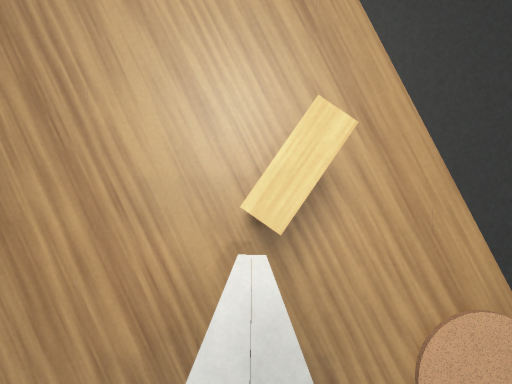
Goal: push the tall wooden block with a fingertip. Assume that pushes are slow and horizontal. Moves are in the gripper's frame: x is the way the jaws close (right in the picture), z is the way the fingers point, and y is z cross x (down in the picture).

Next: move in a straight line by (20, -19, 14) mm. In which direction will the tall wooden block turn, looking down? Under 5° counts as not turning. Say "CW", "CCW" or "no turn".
CCW

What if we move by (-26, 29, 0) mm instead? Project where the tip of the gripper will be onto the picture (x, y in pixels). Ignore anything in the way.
(202, 301)
